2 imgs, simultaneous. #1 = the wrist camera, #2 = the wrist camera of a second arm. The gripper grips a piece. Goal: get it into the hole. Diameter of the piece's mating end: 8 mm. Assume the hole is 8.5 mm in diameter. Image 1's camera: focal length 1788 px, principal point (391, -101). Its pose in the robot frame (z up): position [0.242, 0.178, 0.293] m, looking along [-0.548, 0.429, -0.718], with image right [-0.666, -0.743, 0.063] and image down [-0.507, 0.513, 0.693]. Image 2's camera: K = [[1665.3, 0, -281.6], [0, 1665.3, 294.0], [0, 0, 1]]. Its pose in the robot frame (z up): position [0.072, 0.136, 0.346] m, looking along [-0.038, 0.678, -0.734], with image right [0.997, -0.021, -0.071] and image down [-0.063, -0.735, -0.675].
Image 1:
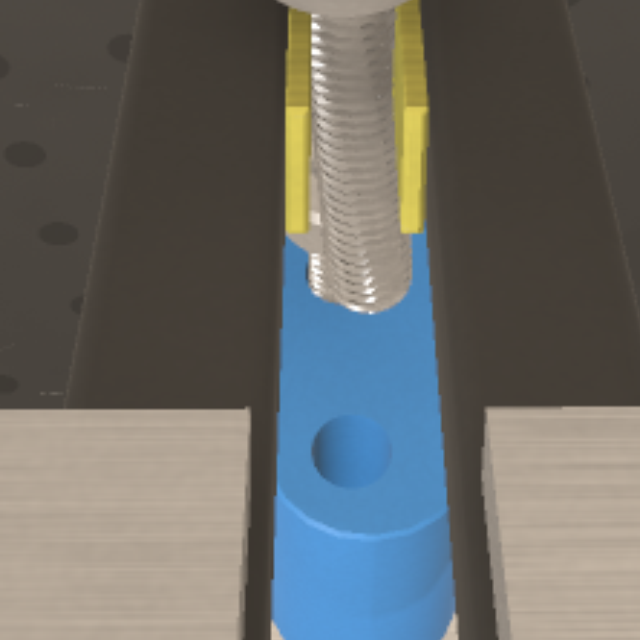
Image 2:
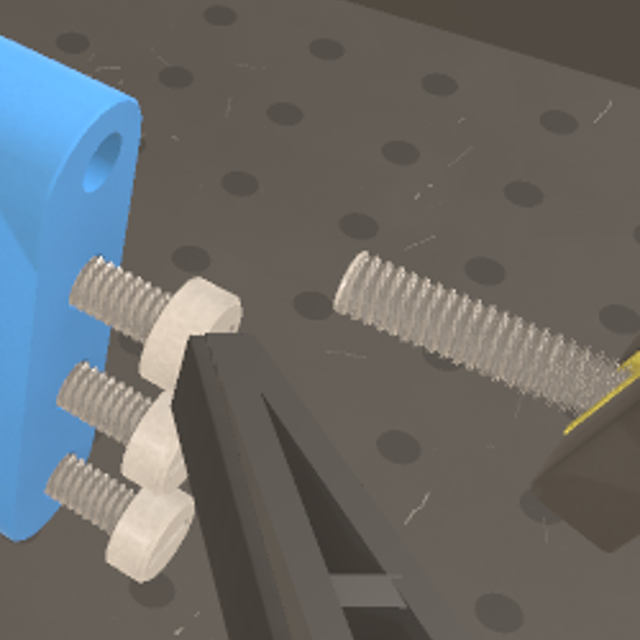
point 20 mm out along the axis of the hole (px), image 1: (355, 346)
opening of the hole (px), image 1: (351, 450)
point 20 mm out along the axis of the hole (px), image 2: (243, 232)
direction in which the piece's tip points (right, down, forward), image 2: [-0.77, -0.42, 0.48]
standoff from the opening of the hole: 34.0 mm
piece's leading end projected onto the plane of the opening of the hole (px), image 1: (362, 465)
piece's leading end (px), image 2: (348, 280)
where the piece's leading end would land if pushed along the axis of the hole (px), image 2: (99, 157)
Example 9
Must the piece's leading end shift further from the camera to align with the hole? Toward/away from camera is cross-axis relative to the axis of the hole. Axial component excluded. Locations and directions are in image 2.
yes
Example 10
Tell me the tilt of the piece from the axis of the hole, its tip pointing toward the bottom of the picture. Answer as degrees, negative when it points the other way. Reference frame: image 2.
+3.1
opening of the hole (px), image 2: (102, 162)
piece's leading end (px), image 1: (369, 277)
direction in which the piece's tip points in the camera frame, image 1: [0.03, 0.71, 0.71]
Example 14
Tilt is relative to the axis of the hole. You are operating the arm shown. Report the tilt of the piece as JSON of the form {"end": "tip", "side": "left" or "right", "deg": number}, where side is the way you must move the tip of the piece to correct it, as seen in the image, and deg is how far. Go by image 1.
{"end": "tip", "side": "left", "deg": 3.4}
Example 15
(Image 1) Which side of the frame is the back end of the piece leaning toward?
Left
